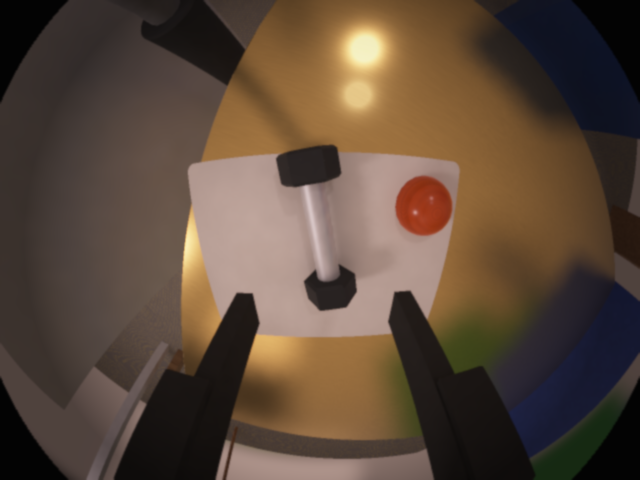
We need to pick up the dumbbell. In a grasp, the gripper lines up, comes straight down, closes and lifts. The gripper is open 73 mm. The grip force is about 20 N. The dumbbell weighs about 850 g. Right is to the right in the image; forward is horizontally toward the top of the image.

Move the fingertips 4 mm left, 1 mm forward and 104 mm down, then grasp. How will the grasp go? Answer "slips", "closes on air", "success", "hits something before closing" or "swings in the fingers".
slips
